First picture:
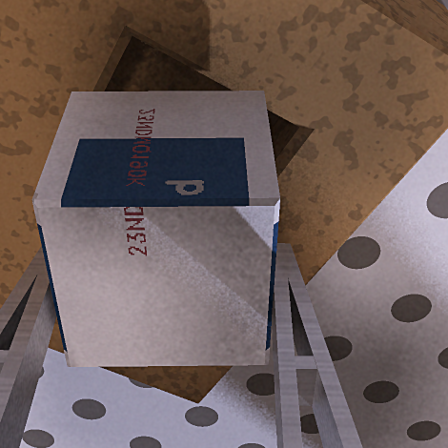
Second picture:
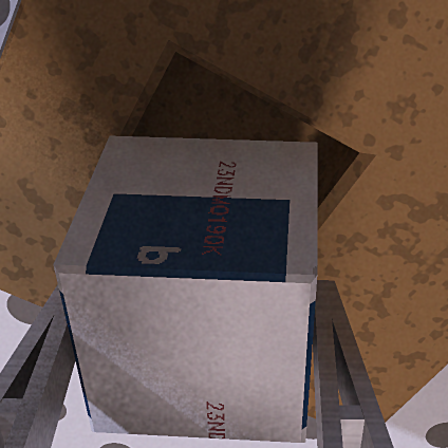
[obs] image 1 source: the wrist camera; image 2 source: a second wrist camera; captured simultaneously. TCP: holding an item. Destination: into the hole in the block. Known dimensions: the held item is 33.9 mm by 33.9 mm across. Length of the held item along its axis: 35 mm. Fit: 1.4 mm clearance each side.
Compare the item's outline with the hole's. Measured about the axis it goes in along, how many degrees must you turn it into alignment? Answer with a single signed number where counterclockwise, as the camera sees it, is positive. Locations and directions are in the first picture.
-29.8 degrees
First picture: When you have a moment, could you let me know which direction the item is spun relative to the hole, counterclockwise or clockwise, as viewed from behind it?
Counterclockwise
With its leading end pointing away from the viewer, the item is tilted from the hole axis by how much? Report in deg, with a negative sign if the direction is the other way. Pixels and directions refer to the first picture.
1.3
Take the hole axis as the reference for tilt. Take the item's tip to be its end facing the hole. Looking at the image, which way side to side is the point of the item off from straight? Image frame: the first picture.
Left
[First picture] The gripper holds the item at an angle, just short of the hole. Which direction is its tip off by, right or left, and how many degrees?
Left, 2.0 degrees
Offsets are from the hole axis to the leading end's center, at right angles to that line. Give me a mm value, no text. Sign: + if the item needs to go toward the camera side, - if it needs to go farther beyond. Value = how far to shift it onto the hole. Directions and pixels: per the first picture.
-2
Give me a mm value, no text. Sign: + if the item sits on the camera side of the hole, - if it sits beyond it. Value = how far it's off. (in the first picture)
2
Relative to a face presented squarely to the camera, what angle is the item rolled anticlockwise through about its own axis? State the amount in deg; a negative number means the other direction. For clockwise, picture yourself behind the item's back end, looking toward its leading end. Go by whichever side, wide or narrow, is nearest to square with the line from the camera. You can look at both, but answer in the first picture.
6.4
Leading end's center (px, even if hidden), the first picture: (172, 171)
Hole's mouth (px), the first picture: (174, 160)
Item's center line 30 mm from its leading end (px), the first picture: (164, 272)
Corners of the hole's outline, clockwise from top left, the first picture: (130, 40), (300, 132), (208, 254), (57, 185)
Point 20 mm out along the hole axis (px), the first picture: (165, 219)
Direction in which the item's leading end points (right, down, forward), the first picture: [-0.01, -0.62, 0.78]
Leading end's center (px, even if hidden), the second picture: (216, 221)
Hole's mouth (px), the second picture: (220, 189)
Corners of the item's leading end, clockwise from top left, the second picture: (115, 137), (312, 144), (304, 294), (136, 287)
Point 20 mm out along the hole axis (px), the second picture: (213, 254)
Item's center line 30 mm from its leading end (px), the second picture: (195, 340)
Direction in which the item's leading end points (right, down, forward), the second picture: [0.06, -0.65, 0.76]
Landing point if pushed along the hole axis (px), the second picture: (219, 198)
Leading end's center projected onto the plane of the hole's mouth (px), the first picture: (175, 150)
